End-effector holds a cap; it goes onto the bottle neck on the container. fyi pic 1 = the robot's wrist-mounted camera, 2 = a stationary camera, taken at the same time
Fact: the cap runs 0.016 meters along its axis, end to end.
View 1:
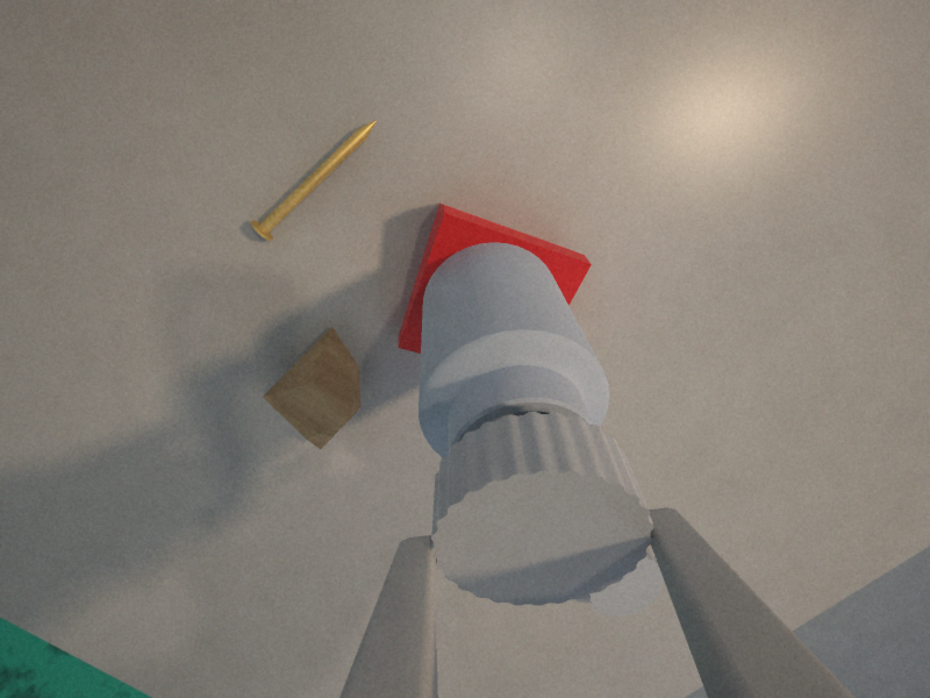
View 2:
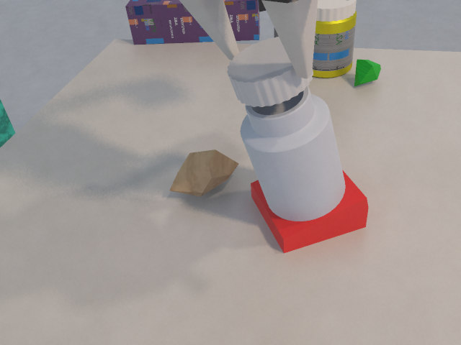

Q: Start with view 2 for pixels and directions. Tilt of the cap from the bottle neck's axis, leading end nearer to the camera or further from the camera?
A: Nearer

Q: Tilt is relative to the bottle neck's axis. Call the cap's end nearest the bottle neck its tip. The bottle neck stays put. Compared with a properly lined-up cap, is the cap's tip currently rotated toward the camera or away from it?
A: The tip is rotated 3° toward the camera.

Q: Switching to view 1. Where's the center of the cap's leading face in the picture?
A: (530, 485)

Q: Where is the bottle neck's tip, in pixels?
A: (524, 458)

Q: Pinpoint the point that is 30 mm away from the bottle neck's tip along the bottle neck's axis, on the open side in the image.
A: (550, 571)

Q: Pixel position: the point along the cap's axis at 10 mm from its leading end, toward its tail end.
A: (537, 522)

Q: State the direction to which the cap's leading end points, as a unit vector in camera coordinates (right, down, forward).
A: [-0.01, -0.54, 0.84]

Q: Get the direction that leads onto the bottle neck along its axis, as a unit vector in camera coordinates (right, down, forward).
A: [-0.06, -0.55, 0.83]

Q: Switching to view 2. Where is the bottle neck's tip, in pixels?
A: (276, 97)

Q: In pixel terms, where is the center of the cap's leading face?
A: (273, 82)

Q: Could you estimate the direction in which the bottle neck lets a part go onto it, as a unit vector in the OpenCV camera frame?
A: [0.30, 0.69, 0.66]

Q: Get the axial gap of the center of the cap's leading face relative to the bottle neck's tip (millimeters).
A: 9.7

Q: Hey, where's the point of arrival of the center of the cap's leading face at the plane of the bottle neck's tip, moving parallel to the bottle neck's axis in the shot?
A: (277, 96)

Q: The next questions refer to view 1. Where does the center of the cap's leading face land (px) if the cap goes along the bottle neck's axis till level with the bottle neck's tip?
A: (523, 454)
